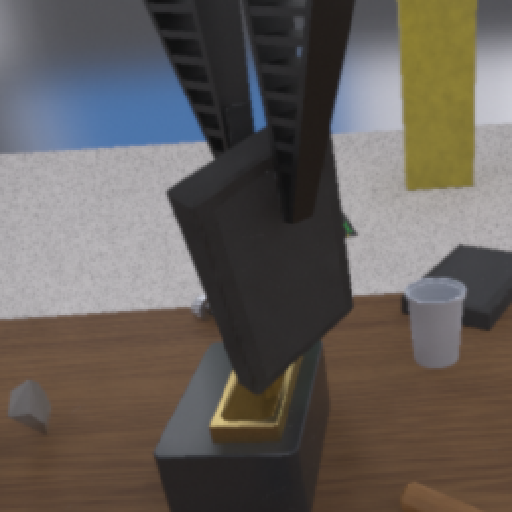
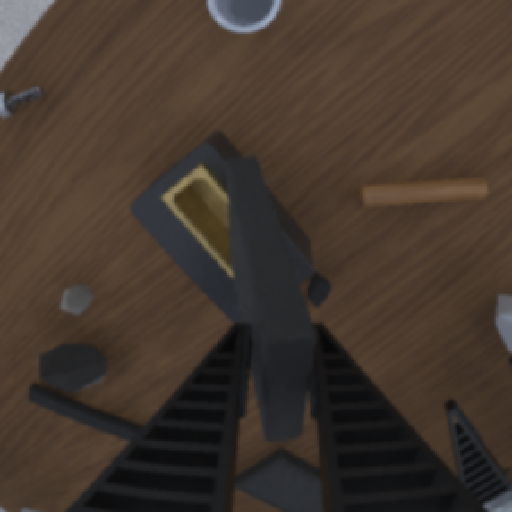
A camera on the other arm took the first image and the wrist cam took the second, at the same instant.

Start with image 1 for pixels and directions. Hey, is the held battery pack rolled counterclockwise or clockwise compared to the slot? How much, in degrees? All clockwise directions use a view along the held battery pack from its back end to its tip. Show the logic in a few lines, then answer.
Across its tip, its midline runs from (249, 388) to (343, 303)
Matched to the slot, that would run from (291, 400) to (304, 294)
So it's rolled about 38° clockwise
Answer: 38° clockwise

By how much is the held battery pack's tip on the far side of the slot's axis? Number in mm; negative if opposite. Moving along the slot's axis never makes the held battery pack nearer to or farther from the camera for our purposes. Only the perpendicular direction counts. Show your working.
Image 1: tip at (298, 343), slot at (261, 373)
Image 2: tip at (242, 215), slot at (230, 239)
Let g be the gap along the axis, d the offset away from image 1's camera, and s the offset to the right in image 1
s ≈ 15.8 mm
In image 1 it looks 8.7 mm out along the axis: 0.86 g + 0.51 d - 0.02 s = 8.7
In image 2 it looks 1.9 mm across the axis (right is positive): -0.94 d + 0.34 s = 1.9
Solving: g = 8.3 mm, d = 3.7 mm
Answer: 3.7

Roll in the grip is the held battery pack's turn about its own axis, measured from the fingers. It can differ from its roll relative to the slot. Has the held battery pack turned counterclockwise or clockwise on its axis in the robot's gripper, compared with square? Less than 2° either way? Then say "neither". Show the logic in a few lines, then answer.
Across its tip, its midline runs from (249, 388) to (343, 303)
Square in the fingers, that would run from (250, 389) to (342, 302)
So it's rolled about 1° clockwise
Answer: neither

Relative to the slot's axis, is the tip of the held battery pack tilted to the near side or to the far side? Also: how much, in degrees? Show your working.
If it were straight, the held battery pack would be seen about 61° from end-on
It's seen about 41° from end-on
Its back end leans 61 - 41 = 20° to the near side, so its tip points to the far side
Answer: 20° to the far side
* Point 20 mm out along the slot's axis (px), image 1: (253, 327)
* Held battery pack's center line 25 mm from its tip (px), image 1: (287, 298)
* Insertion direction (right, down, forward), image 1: [0.05, 0.86, 0.50]
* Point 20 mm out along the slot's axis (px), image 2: (224, 259)
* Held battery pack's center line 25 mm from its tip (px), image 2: (252, 254)
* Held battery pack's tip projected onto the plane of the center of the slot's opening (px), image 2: (244, 208)
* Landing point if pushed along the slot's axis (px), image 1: (301, 361)

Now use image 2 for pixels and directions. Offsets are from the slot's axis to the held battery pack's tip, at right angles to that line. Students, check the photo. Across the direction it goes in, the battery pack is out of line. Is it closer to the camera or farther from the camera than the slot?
Closer

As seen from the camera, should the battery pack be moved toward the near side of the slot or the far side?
far
